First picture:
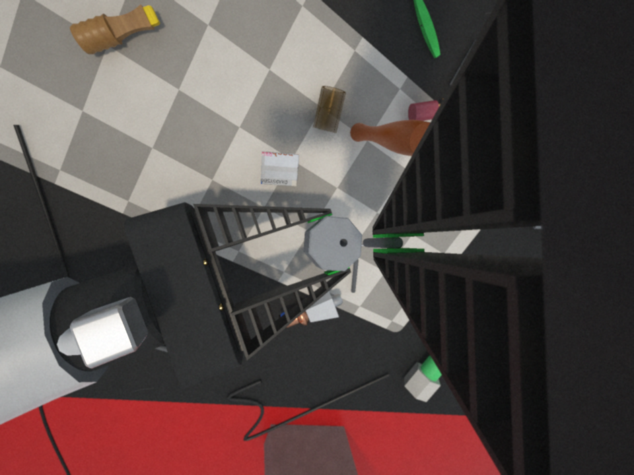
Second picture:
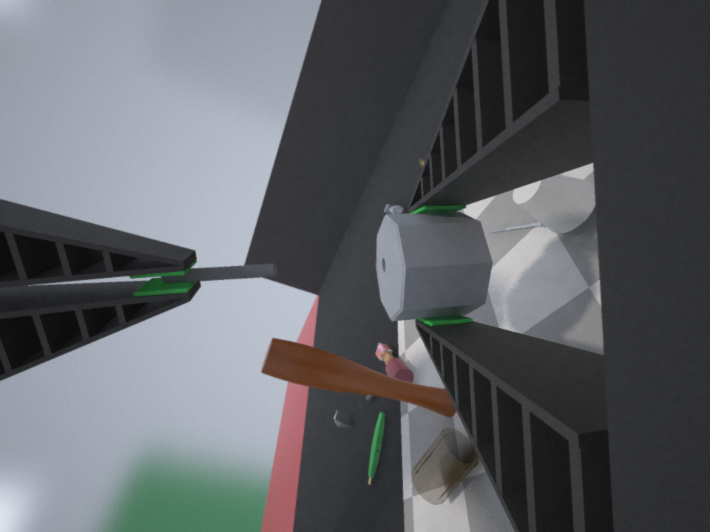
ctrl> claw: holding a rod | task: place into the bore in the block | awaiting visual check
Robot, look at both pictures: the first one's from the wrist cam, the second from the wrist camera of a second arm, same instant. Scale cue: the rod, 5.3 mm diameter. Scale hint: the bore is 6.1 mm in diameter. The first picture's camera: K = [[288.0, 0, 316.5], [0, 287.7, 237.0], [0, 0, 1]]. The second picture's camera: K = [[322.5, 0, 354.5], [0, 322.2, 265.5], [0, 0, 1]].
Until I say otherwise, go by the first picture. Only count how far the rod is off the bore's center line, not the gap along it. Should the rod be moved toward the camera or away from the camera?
toward the camera
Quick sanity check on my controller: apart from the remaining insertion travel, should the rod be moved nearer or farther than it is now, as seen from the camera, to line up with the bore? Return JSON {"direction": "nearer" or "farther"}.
{"direction": "nearer"}
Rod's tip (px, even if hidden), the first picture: (366, 242)
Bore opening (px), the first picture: (343, 242)
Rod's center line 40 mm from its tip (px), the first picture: (395, 242)
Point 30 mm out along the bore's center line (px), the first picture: (355, 242)
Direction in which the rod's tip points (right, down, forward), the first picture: [-0.17, 0.02, 0.99]
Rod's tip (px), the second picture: (276, 270)
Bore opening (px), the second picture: (383, 265)
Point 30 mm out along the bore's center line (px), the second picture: (312, 269)
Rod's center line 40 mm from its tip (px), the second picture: (171, 276)
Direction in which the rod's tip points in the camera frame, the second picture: [0.99, -0.06, 0.15]
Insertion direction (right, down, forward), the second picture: [0.99, -0.06, 0.15]
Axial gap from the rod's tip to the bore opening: 44.5 mm
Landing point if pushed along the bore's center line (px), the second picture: (382, 263)
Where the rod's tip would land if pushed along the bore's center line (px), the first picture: (346, 242)
